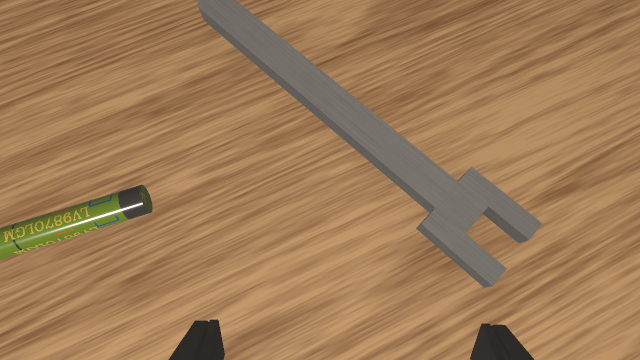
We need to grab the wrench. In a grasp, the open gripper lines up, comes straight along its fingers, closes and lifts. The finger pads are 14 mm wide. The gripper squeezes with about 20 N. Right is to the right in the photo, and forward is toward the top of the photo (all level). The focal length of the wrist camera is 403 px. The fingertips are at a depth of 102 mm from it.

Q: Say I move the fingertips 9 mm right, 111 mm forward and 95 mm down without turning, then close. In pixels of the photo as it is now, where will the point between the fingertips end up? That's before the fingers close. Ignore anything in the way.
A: [347, 116]

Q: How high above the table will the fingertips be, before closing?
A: 12 mm

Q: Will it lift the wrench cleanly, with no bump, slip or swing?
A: No
